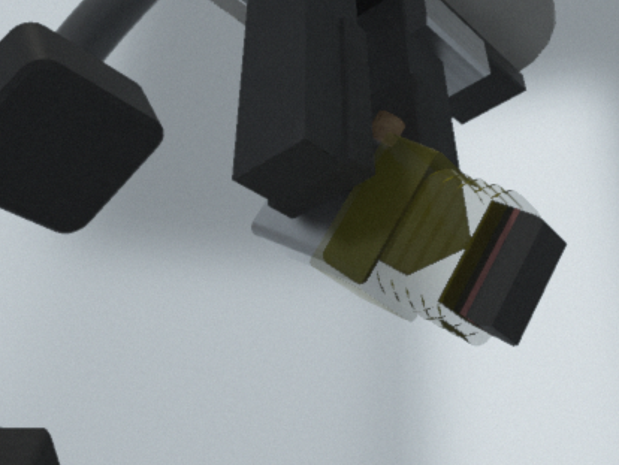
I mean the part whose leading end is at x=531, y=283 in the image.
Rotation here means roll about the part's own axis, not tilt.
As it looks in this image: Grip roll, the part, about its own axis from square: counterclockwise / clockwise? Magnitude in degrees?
5° clockwise
